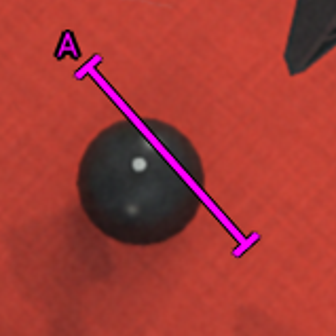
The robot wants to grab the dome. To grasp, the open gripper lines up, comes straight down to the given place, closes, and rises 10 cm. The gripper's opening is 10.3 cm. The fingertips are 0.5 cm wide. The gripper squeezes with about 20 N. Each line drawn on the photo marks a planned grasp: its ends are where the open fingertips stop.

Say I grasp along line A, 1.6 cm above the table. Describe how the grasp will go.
It slips out of the fingers as they lift.
